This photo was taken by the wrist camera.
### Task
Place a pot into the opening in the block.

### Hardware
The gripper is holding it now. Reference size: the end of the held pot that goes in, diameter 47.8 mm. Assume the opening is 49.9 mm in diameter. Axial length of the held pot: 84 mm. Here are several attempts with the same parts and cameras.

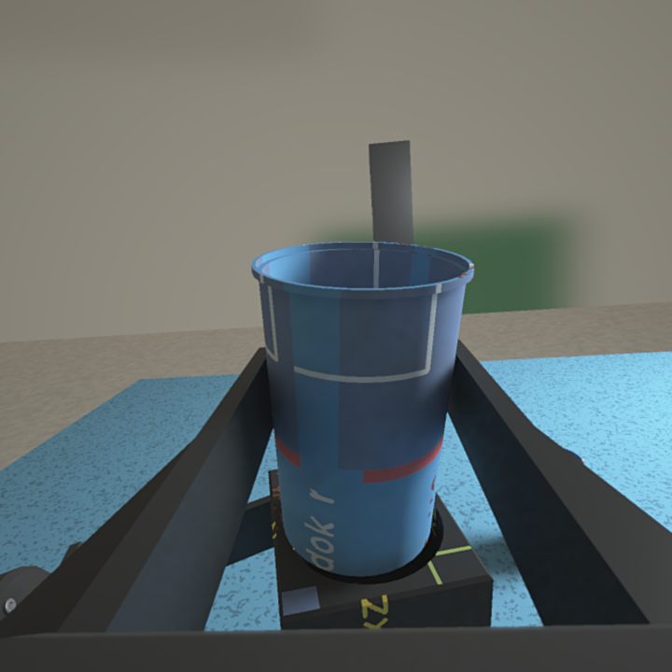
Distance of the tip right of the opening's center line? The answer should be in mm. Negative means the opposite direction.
-2.9
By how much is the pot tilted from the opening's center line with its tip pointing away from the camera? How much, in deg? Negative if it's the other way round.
4
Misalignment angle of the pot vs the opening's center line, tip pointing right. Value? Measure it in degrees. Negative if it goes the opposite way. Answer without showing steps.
-3
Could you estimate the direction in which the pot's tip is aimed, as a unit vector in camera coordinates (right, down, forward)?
[0.00, 0.93, 0.36]

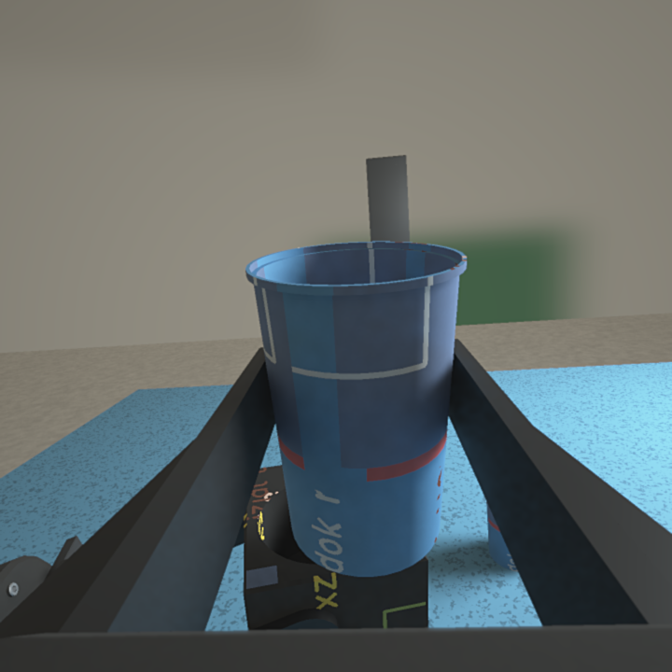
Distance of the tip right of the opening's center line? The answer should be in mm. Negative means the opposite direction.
13.8
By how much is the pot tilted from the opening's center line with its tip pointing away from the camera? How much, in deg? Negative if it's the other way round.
5
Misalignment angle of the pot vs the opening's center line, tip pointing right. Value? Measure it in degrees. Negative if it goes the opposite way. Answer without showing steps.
0
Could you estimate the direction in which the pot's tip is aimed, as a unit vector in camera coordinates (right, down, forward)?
[0.05, 0.94, 0.35]
